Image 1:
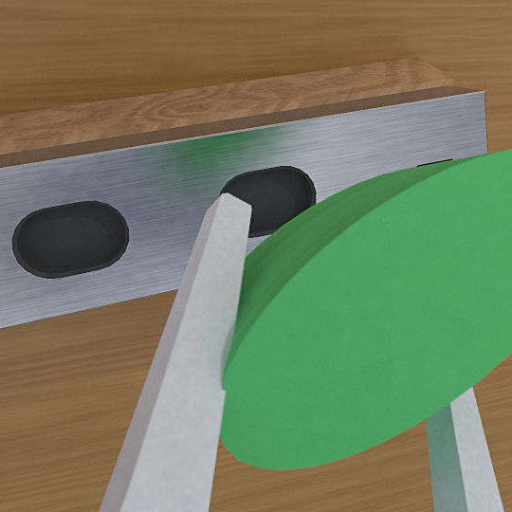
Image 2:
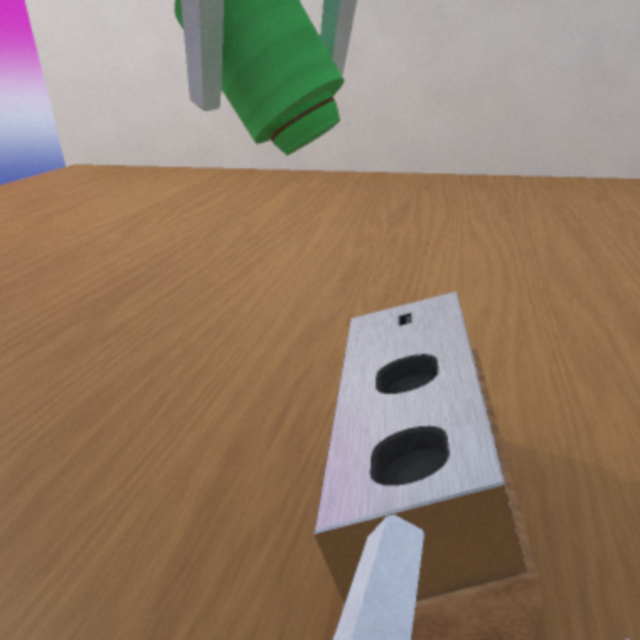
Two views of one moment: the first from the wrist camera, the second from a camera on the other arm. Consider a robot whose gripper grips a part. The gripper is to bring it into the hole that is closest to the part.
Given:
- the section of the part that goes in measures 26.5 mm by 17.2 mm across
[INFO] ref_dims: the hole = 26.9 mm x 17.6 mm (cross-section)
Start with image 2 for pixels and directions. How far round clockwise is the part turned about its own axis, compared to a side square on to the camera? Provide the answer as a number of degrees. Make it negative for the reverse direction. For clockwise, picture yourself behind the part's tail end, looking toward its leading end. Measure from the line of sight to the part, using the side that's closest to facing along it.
-11.6
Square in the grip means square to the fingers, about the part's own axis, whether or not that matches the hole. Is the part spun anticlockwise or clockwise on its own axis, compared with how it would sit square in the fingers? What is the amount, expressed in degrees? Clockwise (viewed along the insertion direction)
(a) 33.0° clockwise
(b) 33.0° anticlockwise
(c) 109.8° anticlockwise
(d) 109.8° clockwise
a
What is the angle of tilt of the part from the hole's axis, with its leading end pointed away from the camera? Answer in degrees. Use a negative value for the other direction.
-6.7
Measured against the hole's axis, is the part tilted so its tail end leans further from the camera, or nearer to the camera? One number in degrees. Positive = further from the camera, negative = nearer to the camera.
6.7
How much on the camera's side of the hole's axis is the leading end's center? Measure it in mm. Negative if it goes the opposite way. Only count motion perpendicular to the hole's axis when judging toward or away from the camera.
0.2
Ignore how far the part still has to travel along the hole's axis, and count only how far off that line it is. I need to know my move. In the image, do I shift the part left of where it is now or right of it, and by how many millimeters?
Right of it, 5.0 mm
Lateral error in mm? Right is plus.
-5.0 mm
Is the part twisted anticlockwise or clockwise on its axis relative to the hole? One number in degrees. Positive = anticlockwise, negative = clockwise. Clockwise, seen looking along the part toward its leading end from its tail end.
18.8
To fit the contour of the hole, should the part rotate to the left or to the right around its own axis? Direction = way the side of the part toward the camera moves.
left
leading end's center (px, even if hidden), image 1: (332,269)
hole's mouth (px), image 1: (268,202)
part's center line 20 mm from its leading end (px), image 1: (376,280)
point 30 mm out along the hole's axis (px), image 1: (291,232)
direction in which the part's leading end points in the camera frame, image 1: [-0.33, 0.07, 0.94]
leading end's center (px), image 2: (312,138)
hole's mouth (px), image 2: (406,373)
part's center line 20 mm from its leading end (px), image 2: (265,58)
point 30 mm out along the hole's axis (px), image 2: (376,276)
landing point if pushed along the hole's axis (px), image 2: (391,378)
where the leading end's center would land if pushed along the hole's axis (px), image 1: (262,186)
